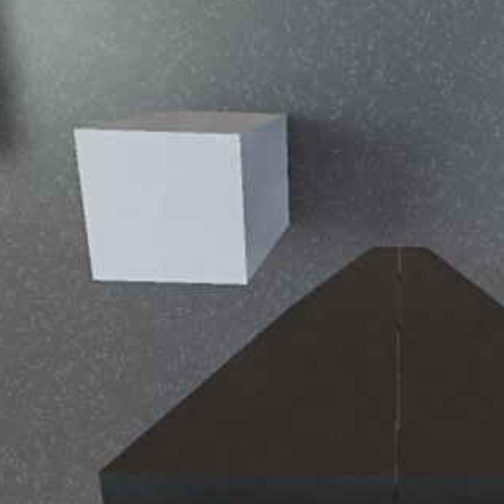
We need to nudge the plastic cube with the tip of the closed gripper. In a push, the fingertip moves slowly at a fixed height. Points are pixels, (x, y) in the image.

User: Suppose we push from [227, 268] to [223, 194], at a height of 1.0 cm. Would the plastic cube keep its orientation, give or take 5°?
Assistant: Yes
